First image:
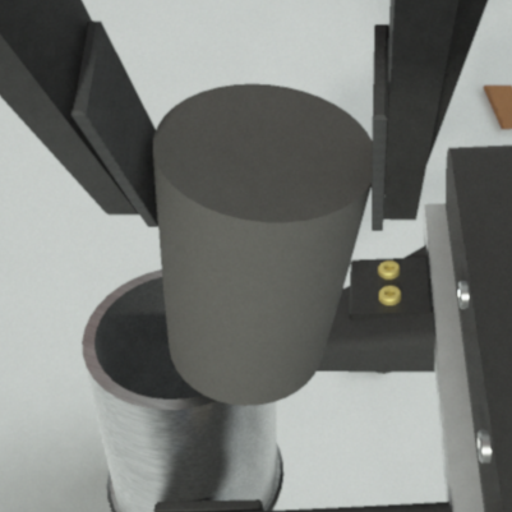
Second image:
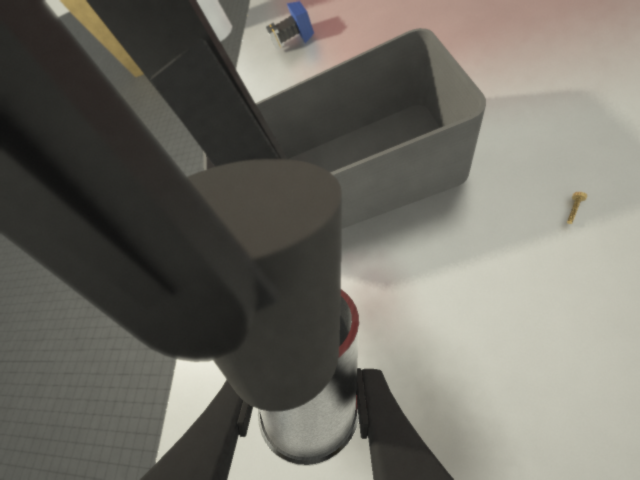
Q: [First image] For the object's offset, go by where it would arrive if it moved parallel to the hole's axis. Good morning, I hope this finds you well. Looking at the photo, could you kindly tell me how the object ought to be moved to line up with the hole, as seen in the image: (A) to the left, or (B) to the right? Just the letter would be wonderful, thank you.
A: A
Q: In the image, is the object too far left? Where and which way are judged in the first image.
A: No
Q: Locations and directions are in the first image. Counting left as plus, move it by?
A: 11 mm
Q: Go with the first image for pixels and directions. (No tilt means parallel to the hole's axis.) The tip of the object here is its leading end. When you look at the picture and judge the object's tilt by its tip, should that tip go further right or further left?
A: The tip should go further right.
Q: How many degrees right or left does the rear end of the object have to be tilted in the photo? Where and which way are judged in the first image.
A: 5° left.
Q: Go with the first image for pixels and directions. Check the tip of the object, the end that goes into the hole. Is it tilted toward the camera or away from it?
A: Away from it
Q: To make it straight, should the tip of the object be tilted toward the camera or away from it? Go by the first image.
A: The tip should be tilted 3° toward the camera.
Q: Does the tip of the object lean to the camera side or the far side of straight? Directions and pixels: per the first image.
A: It leans to the far side, by 3°.
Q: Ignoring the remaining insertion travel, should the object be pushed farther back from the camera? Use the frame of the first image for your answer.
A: Yes.
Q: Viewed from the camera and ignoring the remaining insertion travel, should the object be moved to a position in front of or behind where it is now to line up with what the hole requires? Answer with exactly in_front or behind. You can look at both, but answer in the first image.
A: behind
